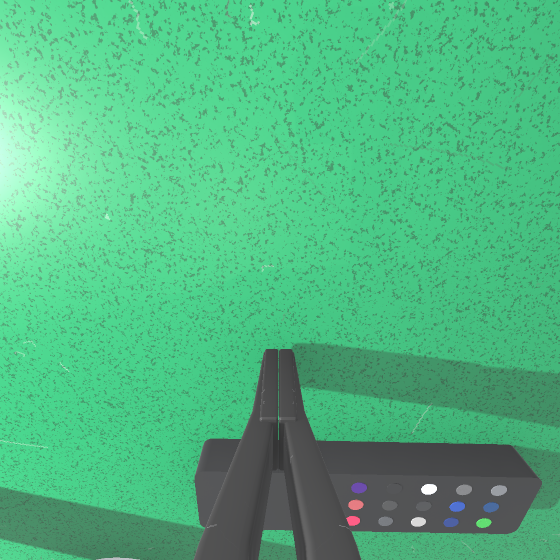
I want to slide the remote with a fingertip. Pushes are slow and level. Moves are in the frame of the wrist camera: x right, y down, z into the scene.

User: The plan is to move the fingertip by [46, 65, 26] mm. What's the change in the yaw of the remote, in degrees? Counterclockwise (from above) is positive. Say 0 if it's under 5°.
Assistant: 0
